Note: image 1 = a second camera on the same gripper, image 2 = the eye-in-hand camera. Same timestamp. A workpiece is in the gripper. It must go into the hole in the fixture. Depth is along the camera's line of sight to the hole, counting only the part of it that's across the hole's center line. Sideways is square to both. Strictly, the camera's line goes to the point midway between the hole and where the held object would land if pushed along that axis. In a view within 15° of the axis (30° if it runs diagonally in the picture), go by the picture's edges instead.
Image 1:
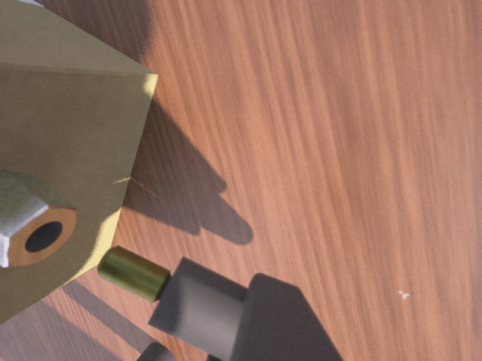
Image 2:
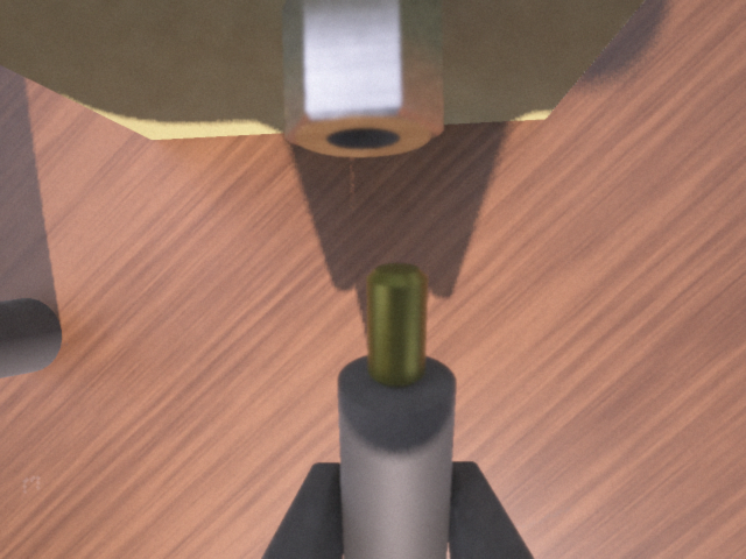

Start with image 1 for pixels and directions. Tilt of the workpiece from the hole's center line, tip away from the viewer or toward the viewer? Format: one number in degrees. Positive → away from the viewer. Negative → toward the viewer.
-11
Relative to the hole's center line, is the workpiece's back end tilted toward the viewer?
no
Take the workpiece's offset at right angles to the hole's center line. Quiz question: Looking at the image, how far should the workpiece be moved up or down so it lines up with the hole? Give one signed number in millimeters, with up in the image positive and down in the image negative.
-3.1 mm
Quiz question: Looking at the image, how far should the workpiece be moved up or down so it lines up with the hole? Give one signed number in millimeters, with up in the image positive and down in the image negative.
-3.1 mm
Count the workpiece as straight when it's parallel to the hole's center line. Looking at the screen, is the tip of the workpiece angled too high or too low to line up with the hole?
Too low
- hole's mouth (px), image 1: (44, 236)
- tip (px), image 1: (104, 258)
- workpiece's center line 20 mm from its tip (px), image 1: (214, 312)
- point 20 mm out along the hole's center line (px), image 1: (133, 311)
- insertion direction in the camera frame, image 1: [-0.82, -0.53, 0.21]
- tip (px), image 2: (397, 268)
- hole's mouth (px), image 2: (363, 139)
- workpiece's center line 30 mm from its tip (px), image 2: (395, 531)
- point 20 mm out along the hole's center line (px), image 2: (368, 374)
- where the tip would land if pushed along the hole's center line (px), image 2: (394, 144)
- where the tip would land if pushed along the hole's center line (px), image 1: (57, 220)
